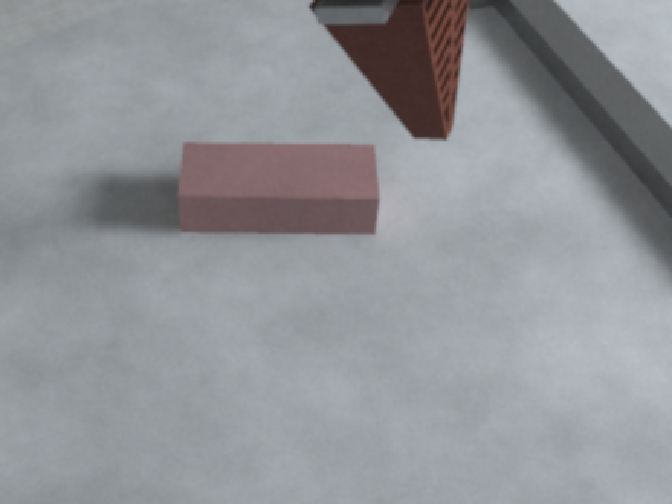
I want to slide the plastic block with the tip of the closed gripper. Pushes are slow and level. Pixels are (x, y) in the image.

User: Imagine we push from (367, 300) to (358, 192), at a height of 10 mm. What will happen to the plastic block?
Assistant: It slides, and turns counterclockwise by about 30° (seen from above).
